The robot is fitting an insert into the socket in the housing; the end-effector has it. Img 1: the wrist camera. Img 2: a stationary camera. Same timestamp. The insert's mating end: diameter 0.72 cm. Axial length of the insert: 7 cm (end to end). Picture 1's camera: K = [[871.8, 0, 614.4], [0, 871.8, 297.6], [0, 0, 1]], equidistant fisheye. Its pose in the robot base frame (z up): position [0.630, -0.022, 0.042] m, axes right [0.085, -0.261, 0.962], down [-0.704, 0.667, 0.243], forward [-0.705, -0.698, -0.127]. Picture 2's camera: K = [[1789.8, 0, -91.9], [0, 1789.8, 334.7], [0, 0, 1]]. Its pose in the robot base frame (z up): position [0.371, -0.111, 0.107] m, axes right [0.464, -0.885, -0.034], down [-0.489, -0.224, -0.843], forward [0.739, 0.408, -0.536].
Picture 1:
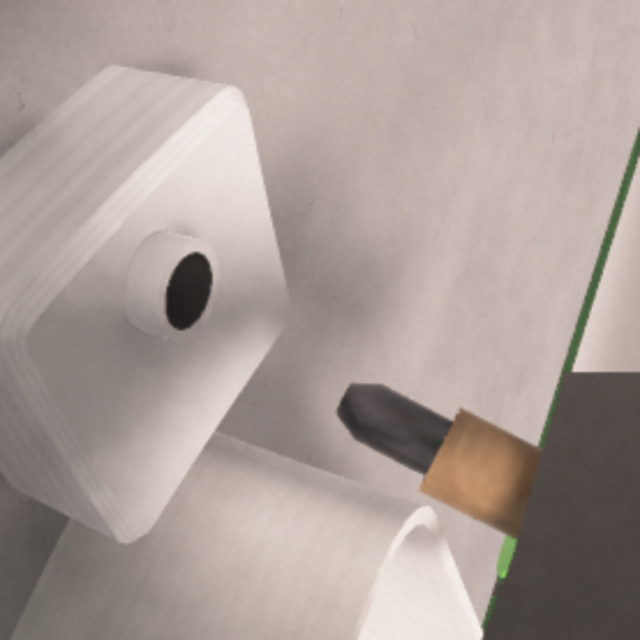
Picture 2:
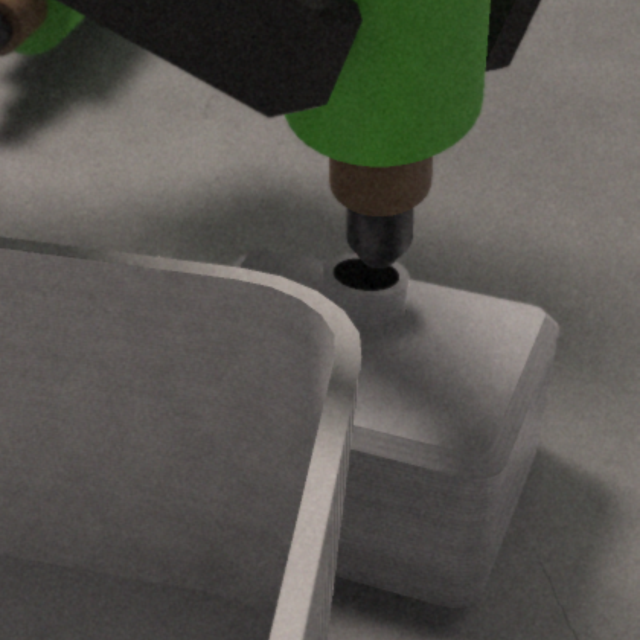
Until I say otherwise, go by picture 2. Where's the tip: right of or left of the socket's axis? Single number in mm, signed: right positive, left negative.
1.3

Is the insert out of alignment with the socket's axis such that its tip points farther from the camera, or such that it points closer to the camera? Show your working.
If it were straight, the insert would be seen about 61° from end-on
It's seen about 41° from end-on
Its back end leans 61 - 41 = 20° closer to the camera, so its tip points farther from the camera
Final answer: farther

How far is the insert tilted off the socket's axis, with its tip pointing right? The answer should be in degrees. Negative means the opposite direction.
4

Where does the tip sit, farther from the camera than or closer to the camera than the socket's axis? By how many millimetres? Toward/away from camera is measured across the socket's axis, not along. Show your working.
Picture 2: tip at (379, 255), socket at (366, 274)
Picture 1: tip at (343, 398), socket at (189, 291)
Let g be the gap along the axis, d the offset away from picture 2's camera, and s the offset to the right in picture 2
s ≈ 1.3 mm
In picture 2 it looks 2.3 mm out along the axis: 0.87 g + 0.5 d = 2.3
In picture 1 it looks 20.4 mm out along the axis: 0.83 g - 0.51 d + 0.24 s = 20.4
Solving: g = 13.1 mm, d = -18.1 mm
Final answer: closer, 18.1 mm

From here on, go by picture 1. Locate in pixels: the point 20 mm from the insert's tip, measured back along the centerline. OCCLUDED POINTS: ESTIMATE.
(498, 478)

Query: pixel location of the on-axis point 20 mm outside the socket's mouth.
(356, 342)

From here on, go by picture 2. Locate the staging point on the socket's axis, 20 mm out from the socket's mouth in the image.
(383, 131)

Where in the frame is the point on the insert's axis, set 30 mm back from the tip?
(381, 59)

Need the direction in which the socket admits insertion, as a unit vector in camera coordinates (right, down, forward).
[0.03, 0.84, 0.54]

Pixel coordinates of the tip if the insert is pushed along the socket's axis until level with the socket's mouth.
(367, 351)

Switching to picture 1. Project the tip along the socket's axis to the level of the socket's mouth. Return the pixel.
(249, 367)

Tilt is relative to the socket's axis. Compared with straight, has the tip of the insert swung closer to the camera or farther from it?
closer

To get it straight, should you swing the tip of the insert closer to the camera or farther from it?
farther
